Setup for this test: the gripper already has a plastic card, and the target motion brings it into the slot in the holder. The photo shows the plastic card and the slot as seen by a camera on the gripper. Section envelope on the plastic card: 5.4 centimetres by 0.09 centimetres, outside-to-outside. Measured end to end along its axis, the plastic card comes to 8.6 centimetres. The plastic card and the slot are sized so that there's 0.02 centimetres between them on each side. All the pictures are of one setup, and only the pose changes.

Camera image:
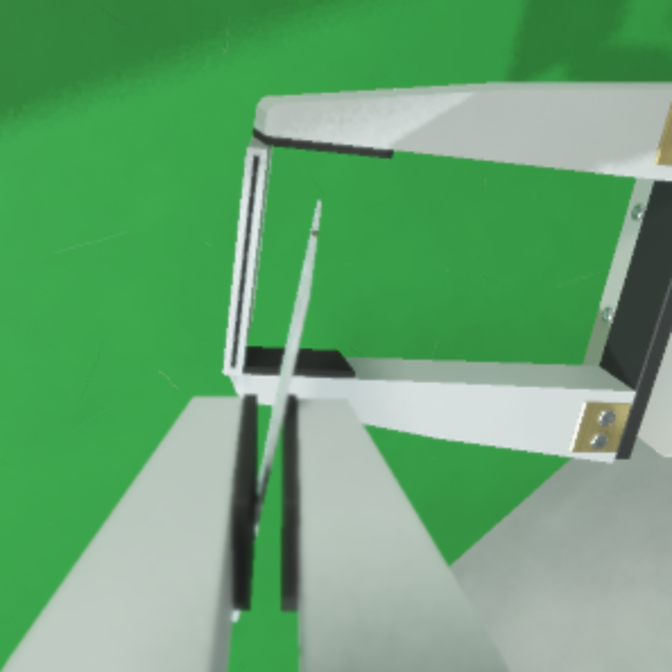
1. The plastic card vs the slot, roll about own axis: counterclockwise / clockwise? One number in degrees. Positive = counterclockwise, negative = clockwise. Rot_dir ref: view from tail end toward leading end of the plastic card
-4.2
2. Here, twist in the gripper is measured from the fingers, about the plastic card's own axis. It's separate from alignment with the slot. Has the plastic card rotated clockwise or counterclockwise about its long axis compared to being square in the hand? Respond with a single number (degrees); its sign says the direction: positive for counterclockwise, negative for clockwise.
-11.1
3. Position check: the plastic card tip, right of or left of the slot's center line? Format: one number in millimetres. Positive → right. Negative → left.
+14.0
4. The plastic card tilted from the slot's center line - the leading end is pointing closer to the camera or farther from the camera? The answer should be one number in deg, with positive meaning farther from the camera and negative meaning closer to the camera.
+1.1

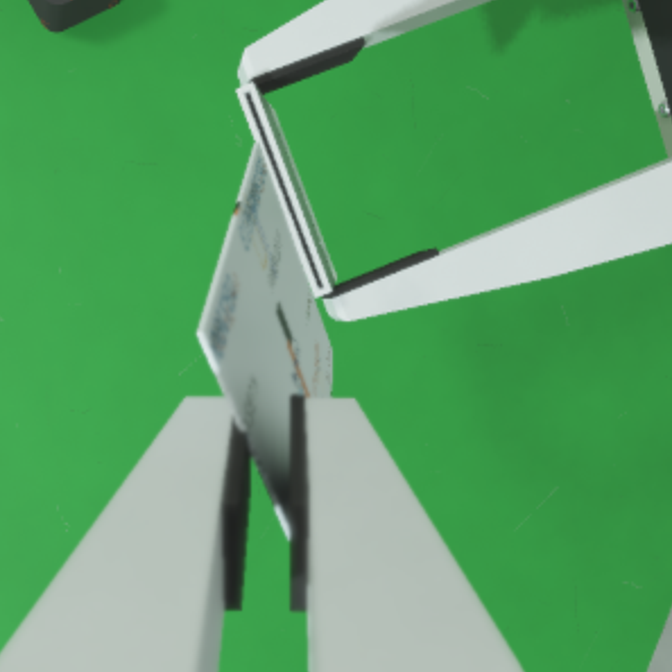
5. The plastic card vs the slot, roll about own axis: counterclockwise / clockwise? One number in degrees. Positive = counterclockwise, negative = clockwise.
-4.2
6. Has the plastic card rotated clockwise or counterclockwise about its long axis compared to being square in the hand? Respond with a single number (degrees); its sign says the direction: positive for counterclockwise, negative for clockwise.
+19.3
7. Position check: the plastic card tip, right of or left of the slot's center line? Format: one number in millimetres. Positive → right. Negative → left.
+5.8
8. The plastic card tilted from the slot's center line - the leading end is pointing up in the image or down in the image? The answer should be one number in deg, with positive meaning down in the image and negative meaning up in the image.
-21.3

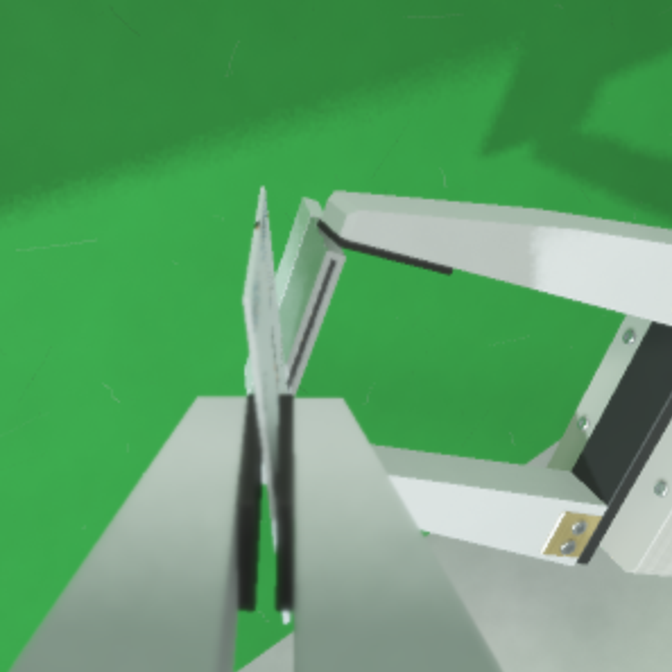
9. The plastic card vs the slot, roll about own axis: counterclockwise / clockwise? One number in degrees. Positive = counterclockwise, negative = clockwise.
+24.4
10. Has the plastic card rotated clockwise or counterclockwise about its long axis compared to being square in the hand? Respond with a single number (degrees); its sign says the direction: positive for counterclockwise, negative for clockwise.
+6.4
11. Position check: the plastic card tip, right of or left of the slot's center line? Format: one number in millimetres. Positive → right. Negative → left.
-1.8
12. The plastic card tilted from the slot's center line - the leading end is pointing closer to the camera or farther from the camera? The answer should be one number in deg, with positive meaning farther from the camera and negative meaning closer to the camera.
+2.4

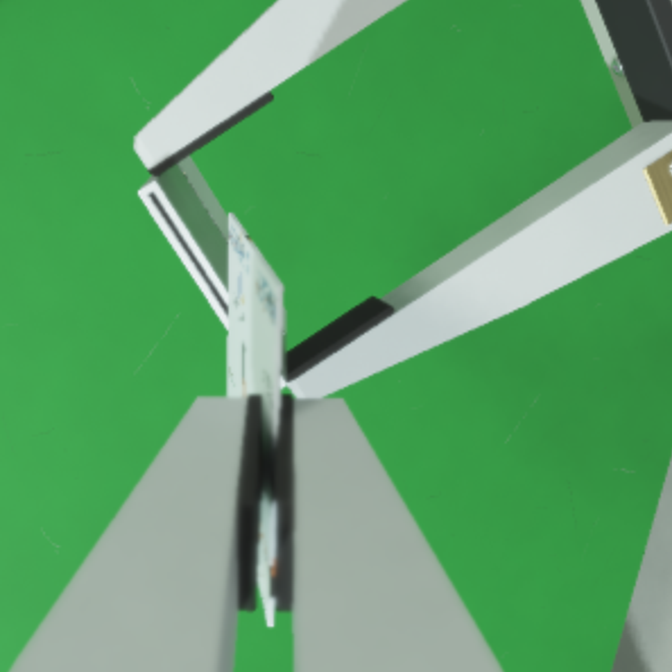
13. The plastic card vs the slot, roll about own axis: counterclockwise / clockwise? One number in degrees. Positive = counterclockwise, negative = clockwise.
-32.9
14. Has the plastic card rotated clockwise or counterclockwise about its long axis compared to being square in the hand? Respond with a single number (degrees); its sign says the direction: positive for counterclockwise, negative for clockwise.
-1.2
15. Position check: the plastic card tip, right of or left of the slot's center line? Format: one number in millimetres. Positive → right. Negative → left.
+5.0
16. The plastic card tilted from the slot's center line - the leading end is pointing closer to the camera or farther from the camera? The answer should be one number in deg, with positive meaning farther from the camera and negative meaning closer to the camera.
+6.6

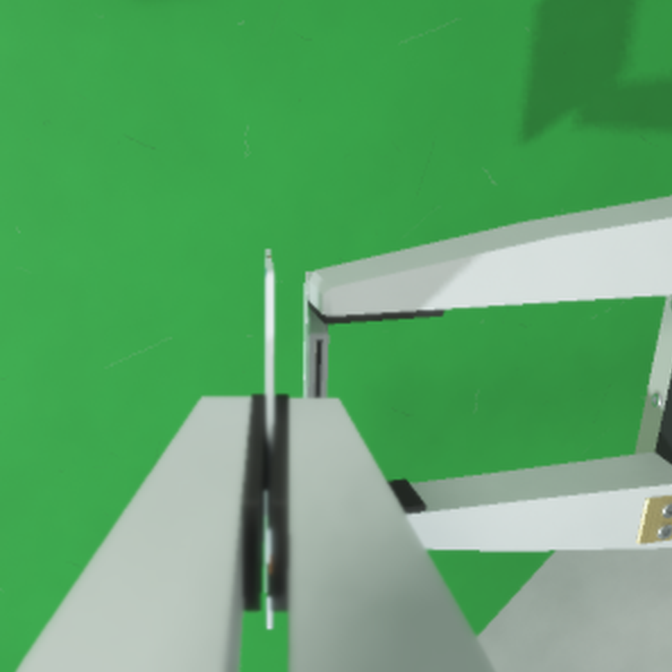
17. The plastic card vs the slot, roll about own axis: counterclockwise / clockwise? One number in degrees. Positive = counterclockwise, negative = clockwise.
0.0
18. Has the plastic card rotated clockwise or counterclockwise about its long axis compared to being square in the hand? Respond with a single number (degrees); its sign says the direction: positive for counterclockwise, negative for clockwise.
+0.1
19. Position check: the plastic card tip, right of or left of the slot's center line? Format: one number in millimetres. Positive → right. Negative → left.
-12.1
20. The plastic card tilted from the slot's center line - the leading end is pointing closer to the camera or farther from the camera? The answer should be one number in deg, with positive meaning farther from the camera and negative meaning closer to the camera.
+11.4
